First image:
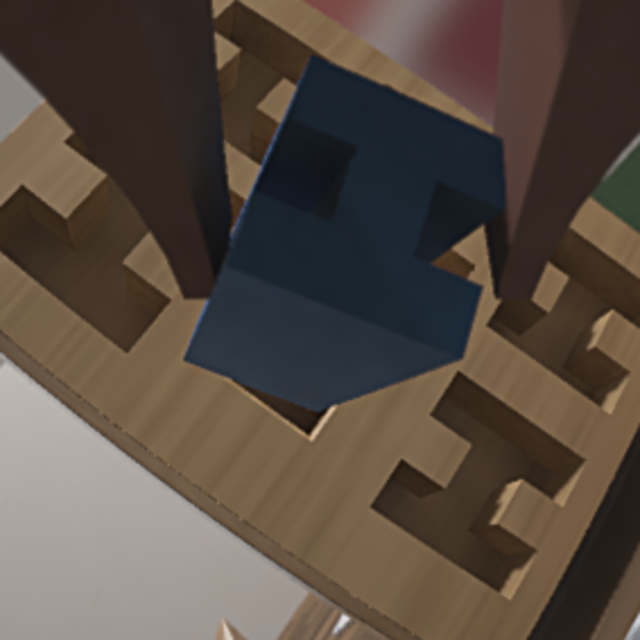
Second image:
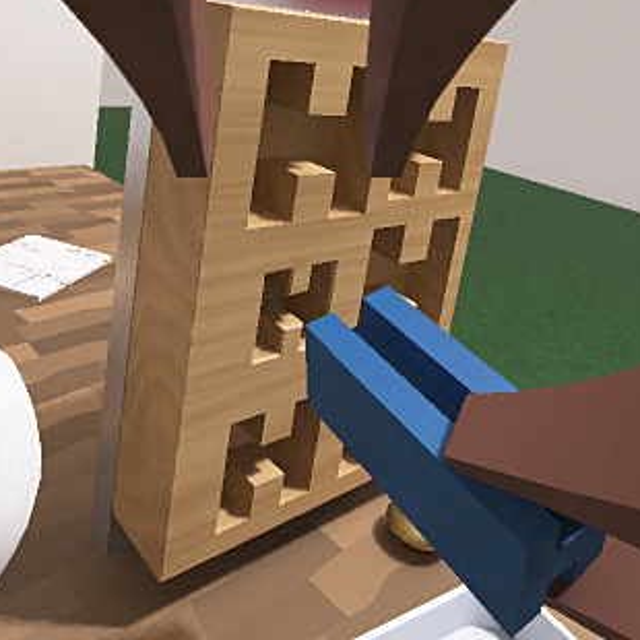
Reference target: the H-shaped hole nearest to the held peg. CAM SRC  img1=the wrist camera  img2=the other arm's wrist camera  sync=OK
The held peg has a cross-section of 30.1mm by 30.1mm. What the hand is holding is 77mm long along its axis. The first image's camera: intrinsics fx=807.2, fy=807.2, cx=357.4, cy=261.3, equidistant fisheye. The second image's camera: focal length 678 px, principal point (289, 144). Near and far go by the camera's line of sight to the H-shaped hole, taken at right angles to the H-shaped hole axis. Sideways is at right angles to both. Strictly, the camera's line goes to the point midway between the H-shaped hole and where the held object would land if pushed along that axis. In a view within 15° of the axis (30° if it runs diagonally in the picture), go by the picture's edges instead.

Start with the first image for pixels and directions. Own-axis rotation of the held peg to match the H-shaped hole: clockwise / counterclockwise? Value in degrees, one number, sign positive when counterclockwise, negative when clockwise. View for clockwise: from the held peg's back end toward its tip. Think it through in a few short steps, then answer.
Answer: Across its tip, its midline runs from (208, 294) to (339, 345)
Matched to the H-shaped hole, that would run from (218, 276) to (330, 364)
So it's rolled about 17° counterclockwise
=> -17
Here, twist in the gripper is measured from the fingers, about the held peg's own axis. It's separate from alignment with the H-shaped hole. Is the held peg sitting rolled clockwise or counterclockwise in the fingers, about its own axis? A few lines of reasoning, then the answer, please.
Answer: Across its tip, its midline runs from (208, 294) to (339, 345)
Square in the fingers, that would run from (203, 316) to (343, 324)
So it's rolled about 18° clockwise
=> Clockwise
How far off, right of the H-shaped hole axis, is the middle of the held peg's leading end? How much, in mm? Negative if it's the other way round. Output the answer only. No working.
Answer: -7.1
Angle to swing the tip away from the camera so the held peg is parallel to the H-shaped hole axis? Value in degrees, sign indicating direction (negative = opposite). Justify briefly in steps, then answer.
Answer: Tip at (274, 320)
50 mm back along its center line: (331, 258)
If it were straight, that would be at (313, 216)
The difference has a component of 30.0 px closer to the camera
At about 5.83 px/mm, that's 30.0 / 5.83 = 5.1 mm
Its back end leans asin(5.1 / 50) = 6° that way, so its tip points farther from the camera
=> -6
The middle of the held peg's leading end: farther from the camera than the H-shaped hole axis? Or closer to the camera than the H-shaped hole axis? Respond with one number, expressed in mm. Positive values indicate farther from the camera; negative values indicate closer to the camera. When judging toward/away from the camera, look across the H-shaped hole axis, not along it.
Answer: -6.5
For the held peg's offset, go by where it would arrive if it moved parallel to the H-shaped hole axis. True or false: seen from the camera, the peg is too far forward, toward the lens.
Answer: True
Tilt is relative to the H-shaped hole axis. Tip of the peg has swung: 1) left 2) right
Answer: 1
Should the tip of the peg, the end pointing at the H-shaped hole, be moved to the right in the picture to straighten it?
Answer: Yes
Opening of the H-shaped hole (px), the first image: (294, 351)
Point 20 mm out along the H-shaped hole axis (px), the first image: (307, 326)
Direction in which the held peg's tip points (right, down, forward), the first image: [-0.27, 0.26, 0.93]
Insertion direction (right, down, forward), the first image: [-0.22, 0.39, 0.90]
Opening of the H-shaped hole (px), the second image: (296, 310)
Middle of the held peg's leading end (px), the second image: (347, 344)
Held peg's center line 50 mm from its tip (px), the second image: (472, 464)
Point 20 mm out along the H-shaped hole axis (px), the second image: (335, 336)
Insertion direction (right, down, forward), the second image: [-0.63, -0.24, 0.74]
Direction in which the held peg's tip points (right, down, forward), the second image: [-0.54, -0.36, 0.76]
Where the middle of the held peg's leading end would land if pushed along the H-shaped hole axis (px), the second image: (280, 299)
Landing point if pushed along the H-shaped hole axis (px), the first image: (258, 362)
